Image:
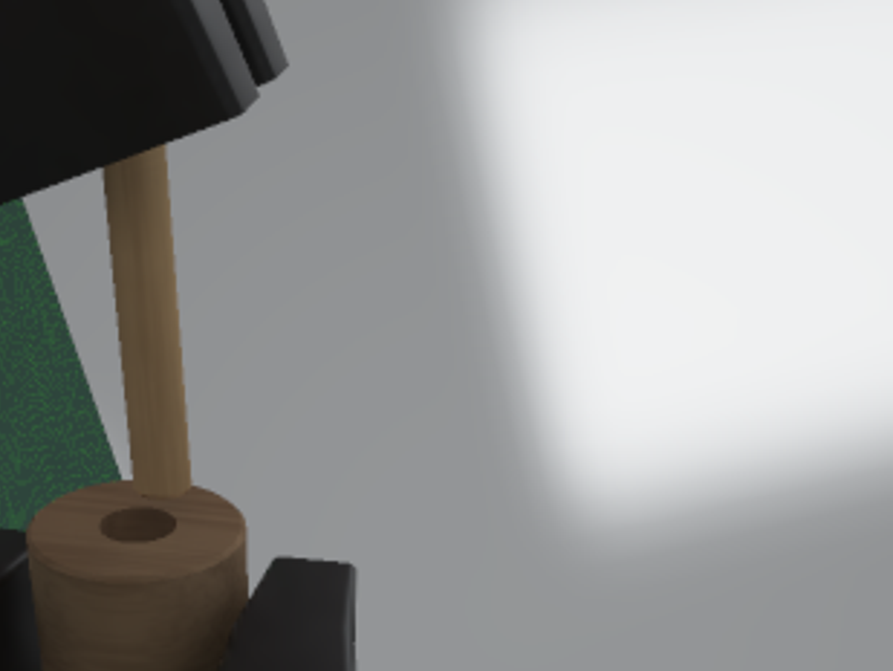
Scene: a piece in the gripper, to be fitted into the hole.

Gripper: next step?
Tilt the piece's tail end 6 deg towards the camera, pivoting on its tip. Shift the piece 2 mm left. Then slide it straight in.
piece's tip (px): [163, 491]
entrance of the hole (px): [138, 524]
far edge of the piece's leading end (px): [162, 484]
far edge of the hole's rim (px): [137, 507]
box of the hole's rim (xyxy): [98, 507, 176, 542]
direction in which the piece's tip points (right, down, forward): [-0.04, 0.90, 0.44]
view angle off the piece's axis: 69 deg
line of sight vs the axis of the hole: 62 deg
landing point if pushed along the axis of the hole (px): [165, 521]
